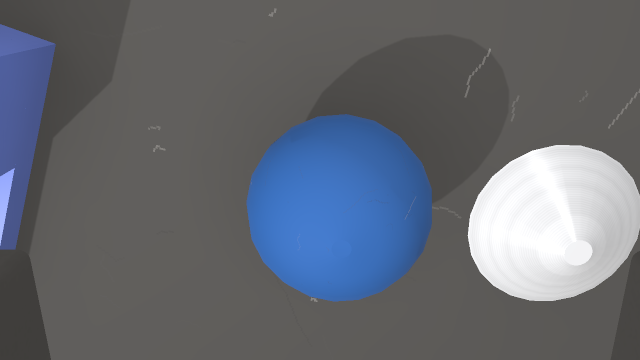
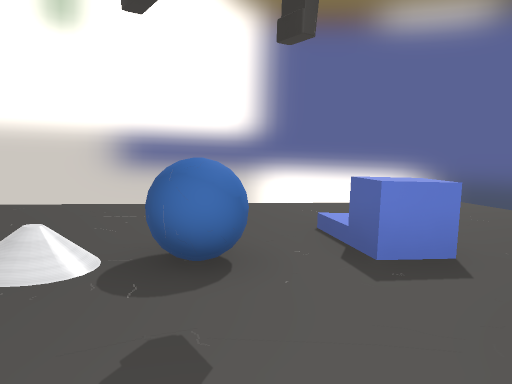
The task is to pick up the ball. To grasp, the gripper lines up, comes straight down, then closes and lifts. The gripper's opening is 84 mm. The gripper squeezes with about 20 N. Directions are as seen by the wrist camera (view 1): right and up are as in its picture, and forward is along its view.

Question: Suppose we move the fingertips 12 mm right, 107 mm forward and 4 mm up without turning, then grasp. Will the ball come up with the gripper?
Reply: Yes
